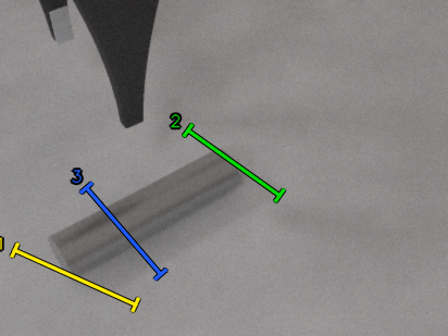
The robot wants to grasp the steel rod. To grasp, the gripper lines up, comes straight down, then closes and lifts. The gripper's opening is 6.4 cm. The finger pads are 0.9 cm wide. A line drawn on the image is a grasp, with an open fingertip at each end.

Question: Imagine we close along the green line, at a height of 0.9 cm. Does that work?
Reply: No
